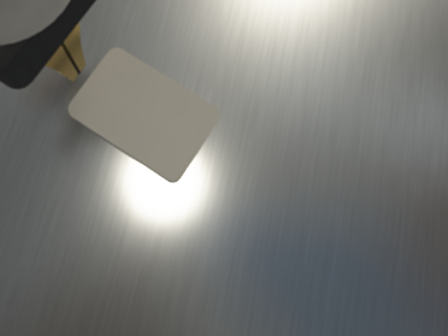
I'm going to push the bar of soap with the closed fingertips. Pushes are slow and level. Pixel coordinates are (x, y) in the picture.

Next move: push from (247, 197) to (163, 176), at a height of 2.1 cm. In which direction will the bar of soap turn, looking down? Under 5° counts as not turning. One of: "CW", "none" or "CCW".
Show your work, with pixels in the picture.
In the picture, it goes mostly left.
The center of mass is at (144, 116).
The push's line passes below the center of mass.
Pushing left, below the center of mass, turns it clockwise.
Answer: CW
